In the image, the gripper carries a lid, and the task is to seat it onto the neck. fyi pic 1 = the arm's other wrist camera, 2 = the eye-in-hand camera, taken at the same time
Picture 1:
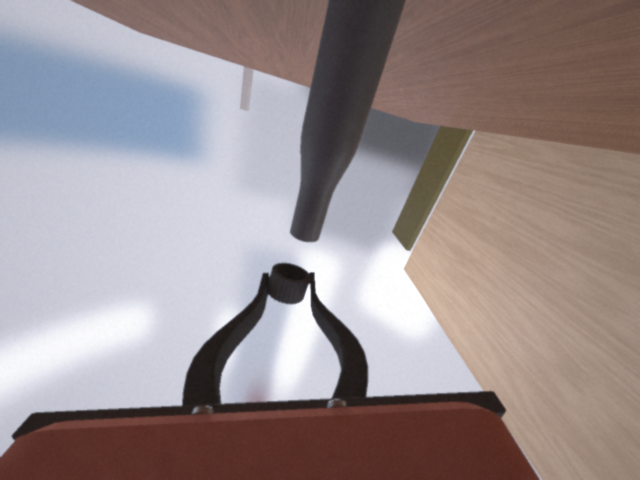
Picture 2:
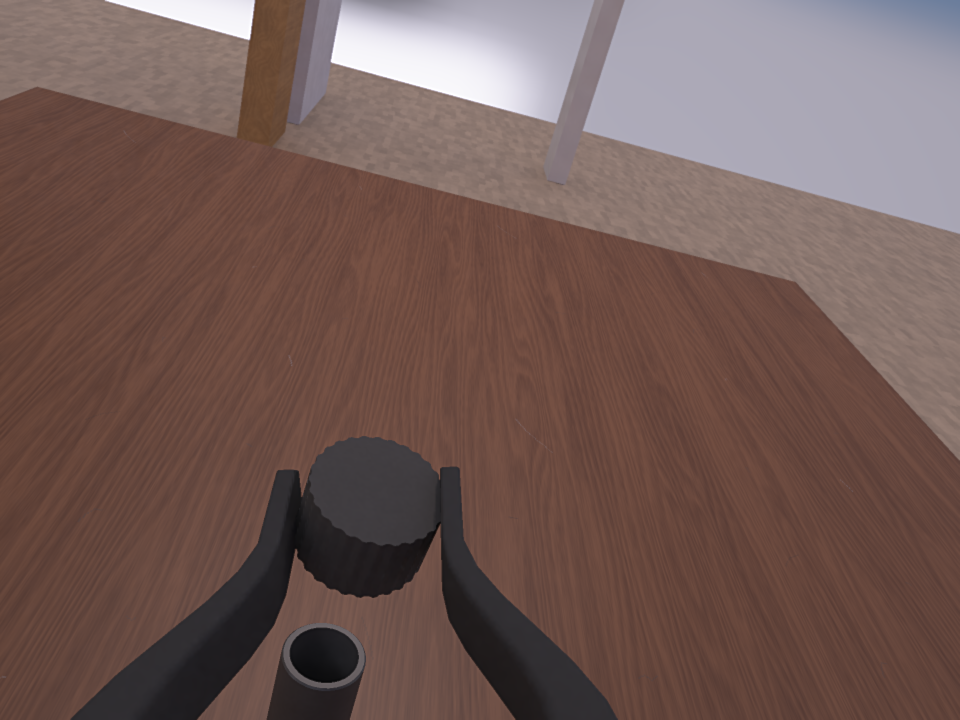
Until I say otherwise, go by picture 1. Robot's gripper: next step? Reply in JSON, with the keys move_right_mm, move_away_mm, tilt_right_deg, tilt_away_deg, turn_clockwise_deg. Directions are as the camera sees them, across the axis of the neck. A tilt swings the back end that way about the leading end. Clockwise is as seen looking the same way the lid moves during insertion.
{"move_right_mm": 1.3, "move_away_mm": -1.8, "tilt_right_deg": 2, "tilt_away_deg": 11, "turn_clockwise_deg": 0}
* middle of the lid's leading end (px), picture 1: (292, 272)
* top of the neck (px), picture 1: (304, 234)
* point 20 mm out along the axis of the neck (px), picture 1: (295, 269)
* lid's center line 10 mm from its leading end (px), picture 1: (287, 288)
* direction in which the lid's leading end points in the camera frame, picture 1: [0.30, -0.91, -0.28]
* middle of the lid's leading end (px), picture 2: (359, 540)
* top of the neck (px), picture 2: (324, 654)
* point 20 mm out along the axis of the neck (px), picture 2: (347, 564)
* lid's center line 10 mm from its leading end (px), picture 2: (375, 499)
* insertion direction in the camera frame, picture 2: [-0.26, 0.86, 0.45]
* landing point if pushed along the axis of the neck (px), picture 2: (332, 645)
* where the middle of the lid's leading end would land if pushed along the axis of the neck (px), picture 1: (302, 232)
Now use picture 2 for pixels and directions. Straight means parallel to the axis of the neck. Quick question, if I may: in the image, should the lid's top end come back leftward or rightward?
It should come back 4.1° leftward.
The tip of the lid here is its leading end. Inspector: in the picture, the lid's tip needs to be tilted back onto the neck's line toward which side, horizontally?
Right
